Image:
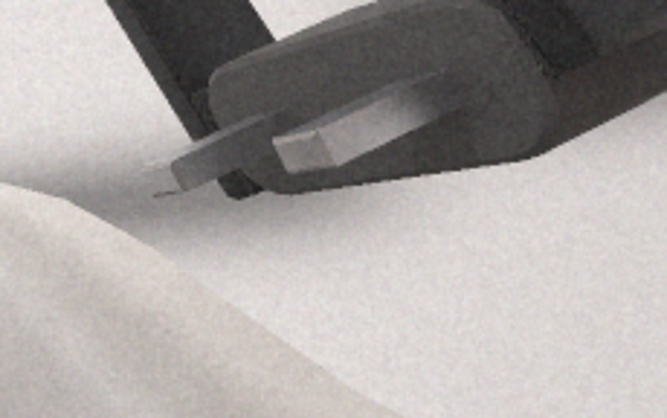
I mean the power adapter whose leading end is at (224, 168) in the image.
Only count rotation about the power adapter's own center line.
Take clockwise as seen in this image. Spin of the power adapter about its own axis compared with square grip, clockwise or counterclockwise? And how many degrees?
clockwise, 8.8°
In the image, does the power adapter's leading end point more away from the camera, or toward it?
toward
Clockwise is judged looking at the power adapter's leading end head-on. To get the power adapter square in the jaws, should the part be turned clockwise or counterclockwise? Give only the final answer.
counterclockwise
